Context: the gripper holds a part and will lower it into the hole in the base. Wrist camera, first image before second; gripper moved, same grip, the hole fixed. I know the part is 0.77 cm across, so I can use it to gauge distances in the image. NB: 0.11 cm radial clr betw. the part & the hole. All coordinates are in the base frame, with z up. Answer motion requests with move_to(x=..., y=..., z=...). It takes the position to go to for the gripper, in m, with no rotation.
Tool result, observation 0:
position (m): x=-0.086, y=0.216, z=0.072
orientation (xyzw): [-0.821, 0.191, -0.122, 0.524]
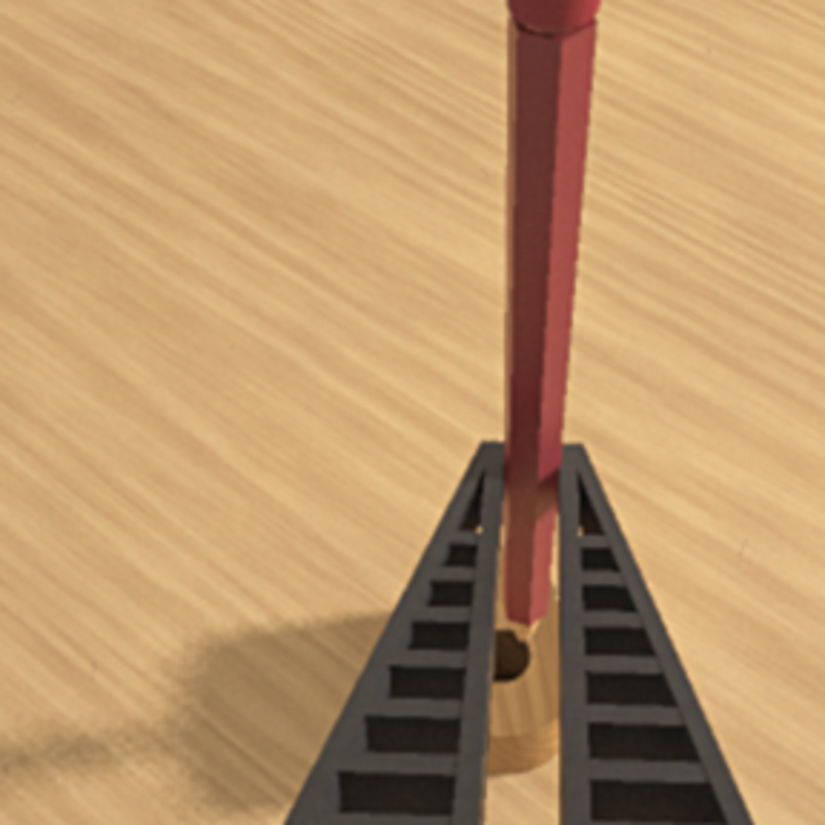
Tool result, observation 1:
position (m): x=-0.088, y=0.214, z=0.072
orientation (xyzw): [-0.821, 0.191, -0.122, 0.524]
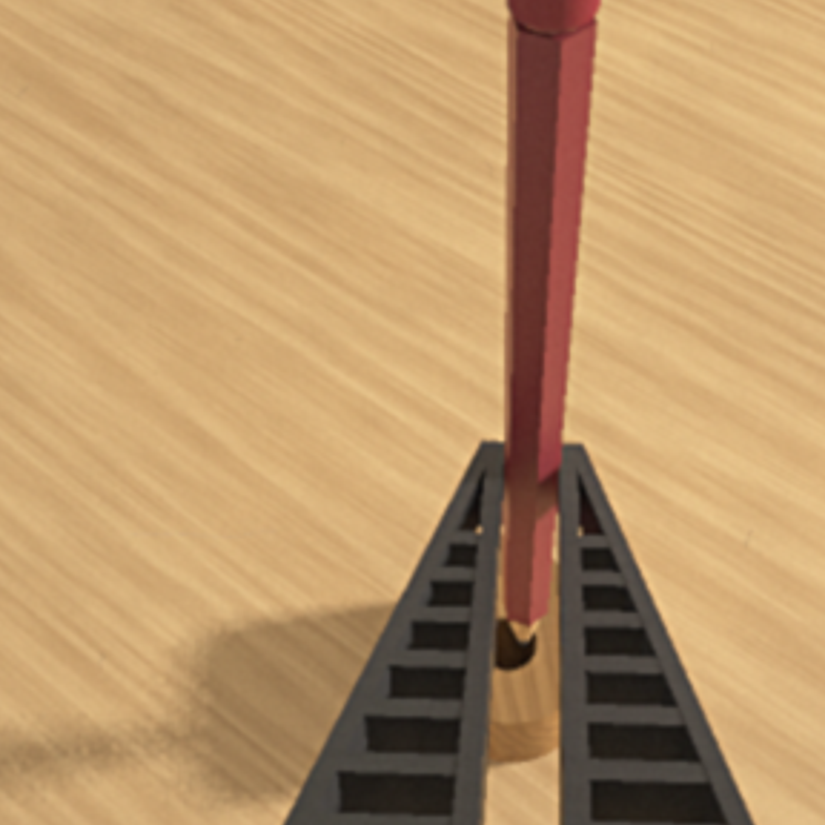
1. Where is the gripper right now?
x=-0.088, y=0.214, z=0.072
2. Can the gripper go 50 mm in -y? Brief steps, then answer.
Now at x=-0.088, y=0.214, z=0.072
Move by x=0.000, y=-0.050, z=0.000
x: -0.088 + 0.000 = -0.088
y: 0.214 - 0.050 = 0.164
z: 0.072 + 0.000 = 0.072
=> move_to(x=-0.088, y=0.164, z=0.072)
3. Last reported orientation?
[-0.821, 0.191, -0.122, 0.524]
